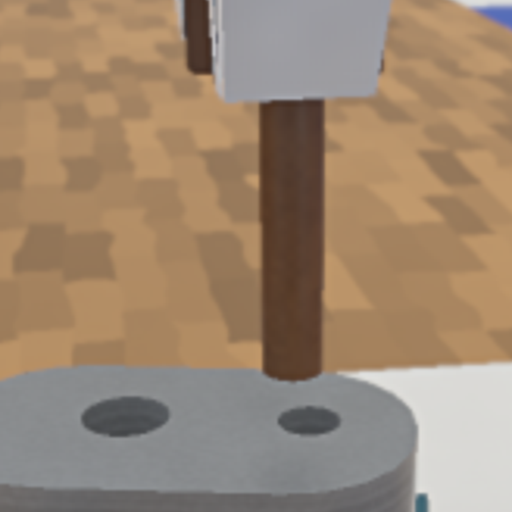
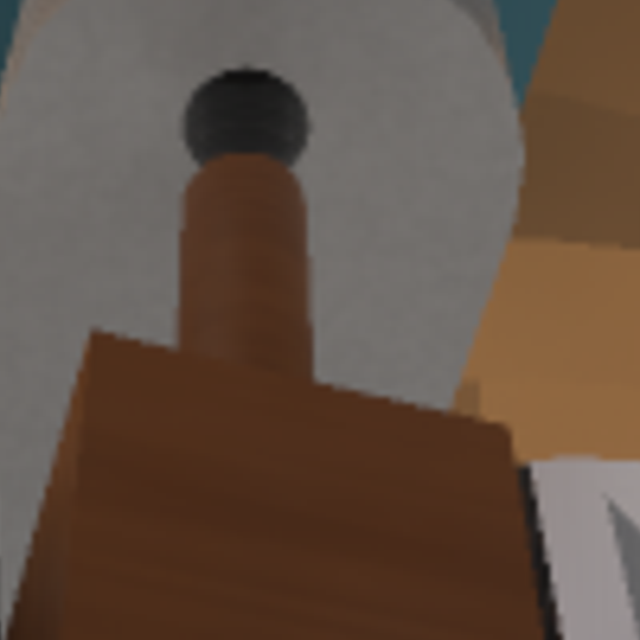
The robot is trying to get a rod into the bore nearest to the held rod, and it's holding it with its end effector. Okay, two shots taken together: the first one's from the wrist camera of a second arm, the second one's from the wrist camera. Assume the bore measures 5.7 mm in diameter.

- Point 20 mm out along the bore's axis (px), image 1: (309, 207)
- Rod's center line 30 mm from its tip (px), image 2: (245, 589)
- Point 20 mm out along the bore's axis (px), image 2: (247, 340)
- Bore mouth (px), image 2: (245, 126)
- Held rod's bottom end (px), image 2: (244, 208)
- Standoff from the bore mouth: 0.005 m
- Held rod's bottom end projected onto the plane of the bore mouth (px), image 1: (292, 421)
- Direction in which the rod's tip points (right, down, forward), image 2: [0.00, -0.37, 0.93]
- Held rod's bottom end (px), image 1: (292, 368)
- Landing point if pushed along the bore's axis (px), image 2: (243, 157)
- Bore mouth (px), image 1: (309, 420)
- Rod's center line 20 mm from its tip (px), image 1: (291, 147)
